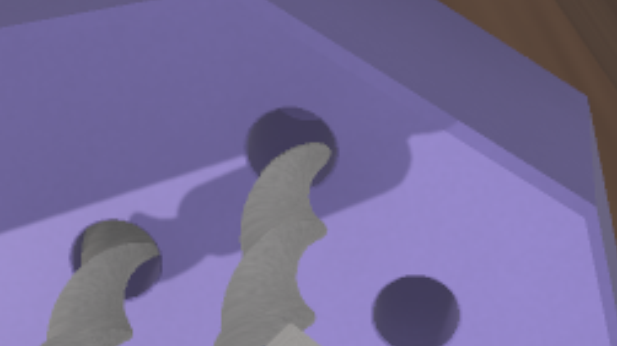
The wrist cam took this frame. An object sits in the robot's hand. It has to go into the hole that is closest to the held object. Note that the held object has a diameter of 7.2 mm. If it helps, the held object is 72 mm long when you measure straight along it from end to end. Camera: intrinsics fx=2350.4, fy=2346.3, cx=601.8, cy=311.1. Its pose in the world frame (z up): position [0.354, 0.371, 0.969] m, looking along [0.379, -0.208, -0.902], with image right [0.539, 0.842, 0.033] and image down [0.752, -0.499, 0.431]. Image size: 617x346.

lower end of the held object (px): (294, 166)
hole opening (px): (291, 150)
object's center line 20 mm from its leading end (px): (279, 252)
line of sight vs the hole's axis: 22 deg
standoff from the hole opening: 2.4 mm
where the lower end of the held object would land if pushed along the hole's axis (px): (297, 156)

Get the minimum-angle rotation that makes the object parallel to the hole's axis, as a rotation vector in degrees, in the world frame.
[2, 1, 0]

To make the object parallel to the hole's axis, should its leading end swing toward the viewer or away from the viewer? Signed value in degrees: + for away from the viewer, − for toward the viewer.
-2

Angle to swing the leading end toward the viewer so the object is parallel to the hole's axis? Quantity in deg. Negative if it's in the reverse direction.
2

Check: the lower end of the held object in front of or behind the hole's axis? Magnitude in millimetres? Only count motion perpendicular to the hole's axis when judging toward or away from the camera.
0.4 mm behind

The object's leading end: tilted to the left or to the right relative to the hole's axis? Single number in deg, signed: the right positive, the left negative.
-1

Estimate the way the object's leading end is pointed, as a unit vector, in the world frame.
[0.01, -0.04, -1.00]
